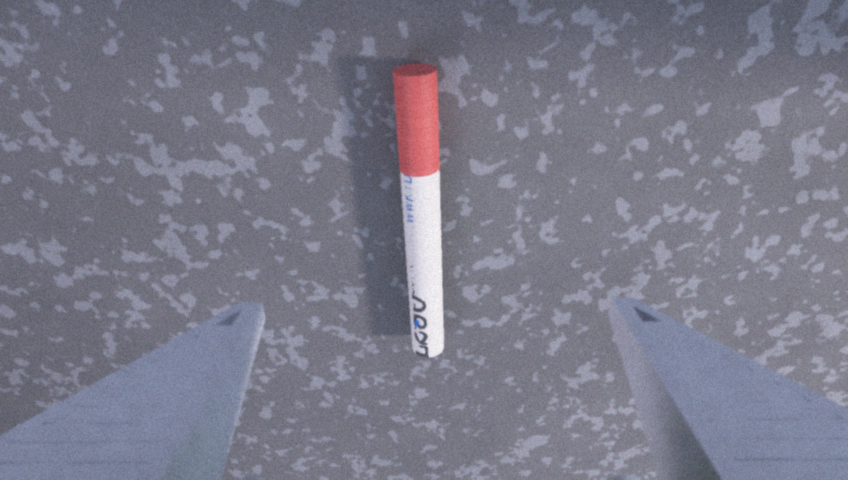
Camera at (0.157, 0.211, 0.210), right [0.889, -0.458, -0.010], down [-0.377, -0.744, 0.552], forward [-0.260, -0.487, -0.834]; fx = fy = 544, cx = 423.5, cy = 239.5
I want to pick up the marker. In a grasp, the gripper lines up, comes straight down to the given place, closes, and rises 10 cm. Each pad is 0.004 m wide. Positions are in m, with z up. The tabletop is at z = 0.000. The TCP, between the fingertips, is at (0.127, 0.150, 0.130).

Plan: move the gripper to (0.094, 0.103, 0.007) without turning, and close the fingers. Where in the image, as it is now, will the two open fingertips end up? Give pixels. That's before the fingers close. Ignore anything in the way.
(338, 224) and (489, 222)

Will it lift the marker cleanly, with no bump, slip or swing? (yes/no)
yes

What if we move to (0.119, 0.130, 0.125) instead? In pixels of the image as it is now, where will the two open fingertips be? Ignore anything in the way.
(294, 370) and (594, 367)

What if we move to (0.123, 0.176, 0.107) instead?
(201, 157) and (522, 152)

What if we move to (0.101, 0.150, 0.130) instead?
(161, 353) and (485, 350)

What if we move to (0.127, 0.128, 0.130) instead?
(329, 379) and (644, 377)

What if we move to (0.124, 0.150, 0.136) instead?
(243, 334) and (603, 331)

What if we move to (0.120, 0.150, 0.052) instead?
(308, 154) and (518, 151)
